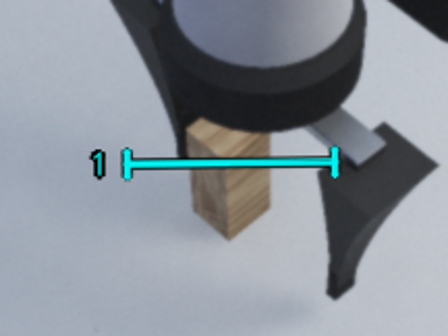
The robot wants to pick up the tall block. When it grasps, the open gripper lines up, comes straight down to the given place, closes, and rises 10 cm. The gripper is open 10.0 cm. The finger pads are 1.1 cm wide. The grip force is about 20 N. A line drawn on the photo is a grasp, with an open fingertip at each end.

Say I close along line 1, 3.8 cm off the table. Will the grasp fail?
No.
